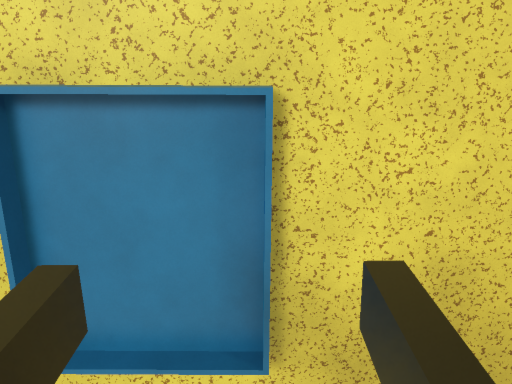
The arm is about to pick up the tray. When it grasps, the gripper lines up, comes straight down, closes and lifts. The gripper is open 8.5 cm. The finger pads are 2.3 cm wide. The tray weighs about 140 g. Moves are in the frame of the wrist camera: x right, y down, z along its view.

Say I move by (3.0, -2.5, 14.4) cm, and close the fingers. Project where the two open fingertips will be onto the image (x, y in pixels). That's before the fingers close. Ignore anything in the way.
(219, 203) and (351, 201)

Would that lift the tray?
Yes.

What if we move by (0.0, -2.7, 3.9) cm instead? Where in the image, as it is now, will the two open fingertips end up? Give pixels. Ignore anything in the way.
(123, 206) and (336, 203)

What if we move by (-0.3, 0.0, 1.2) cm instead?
(89, 289) and (343, 285)

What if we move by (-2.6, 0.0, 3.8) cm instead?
(56, 274) and (271, 271)

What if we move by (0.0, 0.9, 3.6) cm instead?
(121, 298) and (339, 295)
